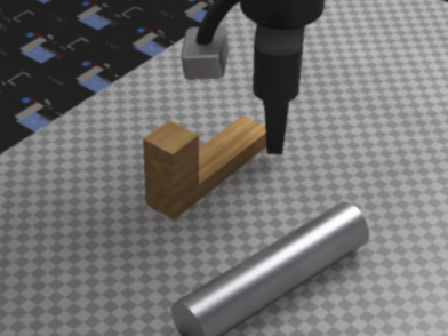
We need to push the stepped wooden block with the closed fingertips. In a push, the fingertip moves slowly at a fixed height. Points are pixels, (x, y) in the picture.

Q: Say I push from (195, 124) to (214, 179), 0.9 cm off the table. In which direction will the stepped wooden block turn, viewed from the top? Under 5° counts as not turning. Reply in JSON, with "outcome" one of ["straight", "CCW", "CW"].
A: {"outcome": "CW"}
